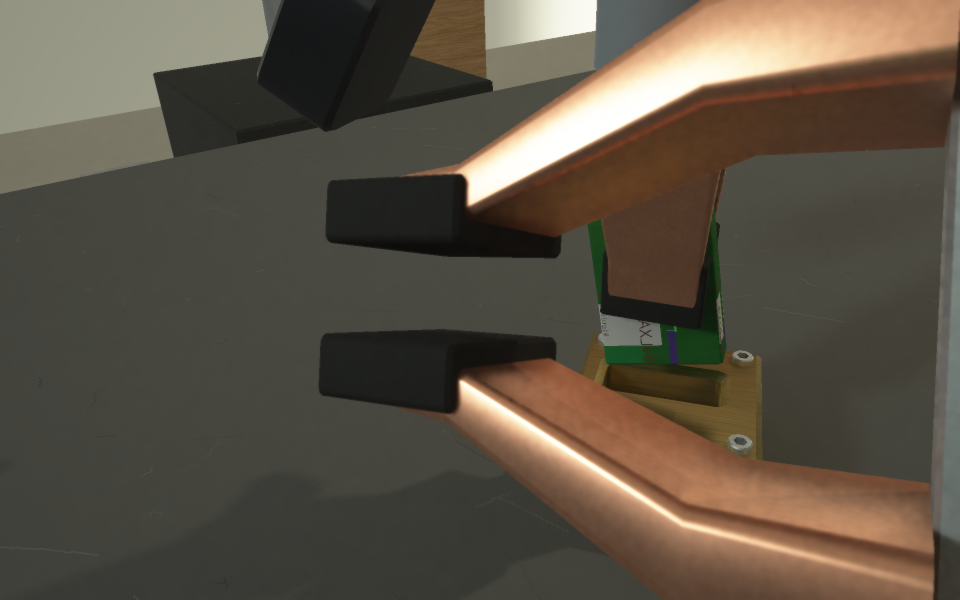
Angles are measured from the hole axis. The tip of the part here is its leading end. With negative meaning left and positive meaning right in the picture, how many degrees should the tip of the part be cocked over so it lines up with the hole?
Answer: -11°
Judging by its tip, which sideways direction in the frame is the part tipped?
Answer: Right
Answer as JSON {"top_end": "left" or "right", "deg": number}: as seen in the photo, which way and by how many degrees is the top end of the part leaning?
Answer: {"top_end": "left", "deg": 11}
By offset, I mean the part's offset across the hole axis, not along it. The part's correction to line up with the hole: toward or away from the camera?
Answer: Away
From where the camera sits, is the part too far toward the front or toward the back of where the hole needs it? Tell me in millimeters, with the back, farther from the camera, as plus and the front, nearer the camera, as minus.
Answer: -5.8 mm
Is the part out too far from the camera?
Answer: No
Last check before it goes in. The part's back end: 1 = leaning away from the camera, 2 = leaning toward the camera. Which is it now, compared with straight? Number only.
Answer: 1
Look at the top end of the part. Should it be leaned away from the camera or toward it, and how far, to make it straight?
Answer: Toward the camera, 11 degrees
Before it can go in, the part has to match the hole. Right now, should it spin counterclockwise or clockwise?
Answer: counterclockwise
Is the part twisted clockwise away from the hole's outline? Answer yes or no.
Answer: Yes
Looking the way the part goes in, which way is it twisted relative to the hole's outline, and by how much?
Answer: Clockwise, 3°
